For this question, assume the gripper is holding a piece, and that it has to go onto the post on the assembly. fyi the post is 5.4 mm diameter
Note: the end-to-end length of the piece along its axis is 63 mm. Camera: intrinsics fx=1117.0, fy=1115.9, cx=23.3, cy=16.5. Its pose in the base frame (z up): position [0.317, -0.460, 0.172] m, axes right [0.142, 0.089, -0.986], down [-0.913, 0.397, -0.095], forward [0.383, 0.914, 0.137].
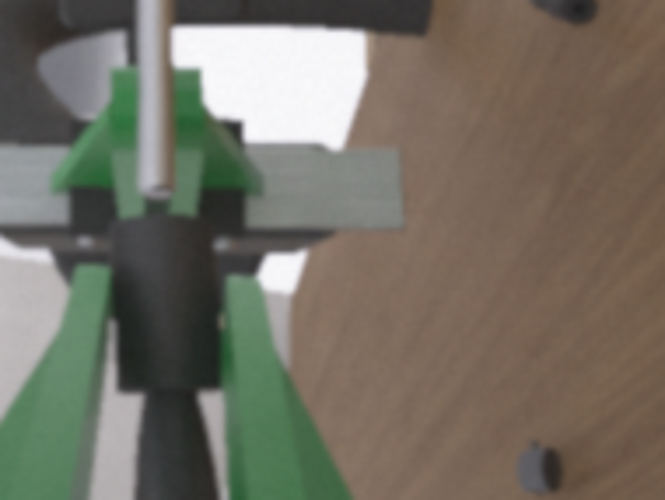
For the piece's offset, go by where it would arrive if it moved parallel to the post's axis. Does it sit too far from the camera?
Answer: No.
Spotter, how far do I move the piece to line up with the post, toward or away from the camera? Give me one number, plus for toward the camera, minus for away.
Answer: -7.1 mm
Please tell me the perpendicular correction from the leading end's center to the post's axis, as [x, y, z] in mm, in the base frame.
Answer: [0.0, 7.1, 0.3]
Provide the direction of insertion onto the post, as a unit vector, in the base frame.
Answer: [0.99, 0.00, 0.10]
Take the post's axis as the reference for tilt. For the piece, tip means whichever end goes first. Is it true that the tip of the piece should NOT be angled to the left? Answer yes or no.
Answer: yes
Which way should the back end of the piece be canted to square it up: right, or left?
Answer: It should be canted left.
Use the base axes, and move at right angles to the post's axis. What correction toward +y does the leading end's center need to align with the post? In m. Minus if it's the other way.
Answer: 0.0071
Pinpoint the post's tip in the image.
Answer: [157, 193]
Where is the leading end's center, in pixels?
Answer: [160, 224]
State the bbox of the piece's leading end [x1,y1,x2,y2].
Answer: [109, 213, 212, 234]
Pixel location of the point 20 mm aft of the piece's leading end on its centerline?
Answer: [169, 373]
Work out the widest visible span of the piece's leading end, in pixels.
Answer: 104
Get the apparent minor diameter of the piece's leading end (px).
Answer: 21
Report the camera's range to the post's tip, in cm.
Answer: 16.8 cm
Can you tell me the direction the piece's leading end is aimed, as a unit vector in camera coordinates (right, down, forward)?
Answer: [-0.01, -0.93, 0.38]
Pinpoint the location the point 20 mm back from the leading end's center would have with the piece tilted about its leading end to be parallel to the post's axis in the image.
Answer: [162, 373]
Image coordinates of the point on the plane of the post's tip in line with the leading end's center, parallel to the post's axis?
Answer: [160, 181]
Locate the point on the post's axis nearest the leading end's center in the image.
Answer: [157, 235]
